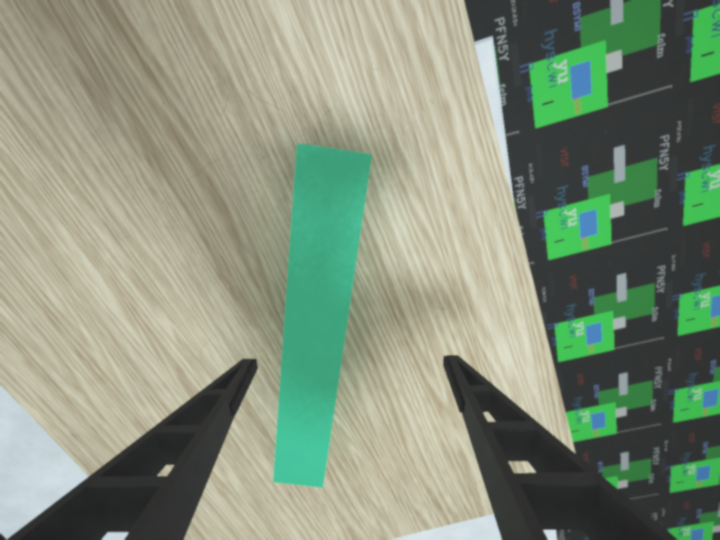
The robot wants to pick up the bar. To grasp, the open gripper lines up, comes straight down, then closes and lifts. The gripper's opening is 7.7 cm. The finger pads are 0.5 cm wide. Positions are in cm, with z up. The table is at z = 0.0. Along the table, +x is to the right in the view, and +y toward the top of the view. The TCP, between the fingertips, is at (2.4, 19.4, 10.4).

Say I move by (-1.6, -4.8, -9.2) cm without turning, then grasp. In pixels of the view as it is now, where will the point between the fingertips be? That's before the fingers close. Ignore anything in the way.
(334, 339)

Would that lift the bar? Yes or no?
Yes

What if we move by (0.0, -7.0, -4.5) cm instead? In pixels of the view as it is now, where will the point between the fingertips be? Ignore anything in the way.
(354, 412)

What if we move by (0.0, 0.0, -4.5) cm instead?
(353, 311)

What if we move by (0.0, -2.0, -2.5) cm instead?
(352, 363)

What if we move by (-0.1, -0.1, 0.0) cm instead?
(347, 362)
